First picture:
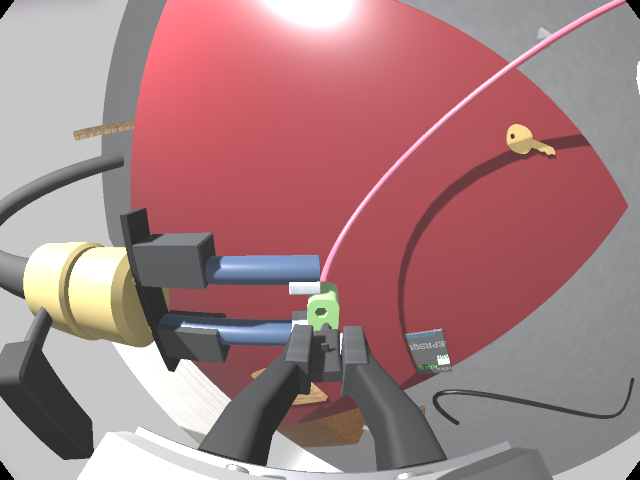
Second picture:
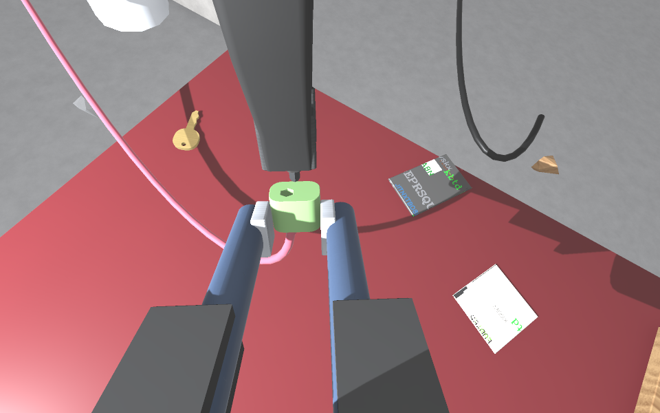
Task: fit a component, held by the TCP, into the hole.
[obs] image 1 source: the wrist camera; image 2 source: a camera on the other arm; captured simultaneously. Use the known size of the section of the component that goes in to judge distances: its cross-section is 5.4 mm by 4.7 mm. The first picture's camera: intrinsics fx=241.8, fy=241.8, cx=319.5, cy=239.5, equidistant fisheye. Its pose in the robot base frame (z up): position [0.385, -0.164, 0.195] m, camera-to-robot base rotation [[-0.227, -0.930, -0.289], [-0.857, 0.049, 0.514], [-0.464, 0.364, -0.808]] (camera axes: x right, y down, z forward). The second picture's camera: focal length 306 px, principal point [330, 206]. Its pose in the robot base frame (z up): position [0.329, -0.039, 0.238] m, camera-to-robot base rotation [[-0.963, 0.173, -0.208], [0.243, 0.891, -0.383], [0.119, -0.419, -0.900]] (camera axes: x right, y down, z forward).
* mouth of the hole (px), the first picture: [321, 312]
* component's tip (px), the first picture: [326, 324]
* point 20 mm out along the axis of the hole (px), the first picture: [320, 338]
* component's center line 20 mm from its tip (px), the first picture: [326, 353]
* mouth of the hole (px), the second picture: [286, 192]
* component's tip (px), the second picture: [295, 180]
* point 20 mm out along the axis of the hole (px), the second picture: [282, 152]
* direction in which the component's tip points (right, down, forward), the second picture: [0.01, 0.79, 0.62]
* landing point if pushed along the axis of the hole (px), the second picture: [295, 189]
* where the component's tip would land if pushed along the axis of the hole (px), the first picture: [326, 319]
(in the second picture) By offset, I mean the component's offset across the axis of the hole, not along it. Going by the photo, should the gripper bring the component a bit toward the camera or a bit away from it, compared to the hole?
A bit toward the camera, 2.0 mm.
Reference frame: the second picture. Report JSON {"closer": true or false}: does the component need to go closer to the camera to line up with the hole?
{"closer": true}
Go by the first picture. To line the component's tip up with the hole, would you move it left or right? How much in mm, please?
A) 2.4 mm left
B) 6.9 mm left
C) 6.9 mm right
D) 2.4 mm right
A
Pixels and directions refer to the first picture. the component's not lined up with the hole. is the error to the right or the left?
to the right
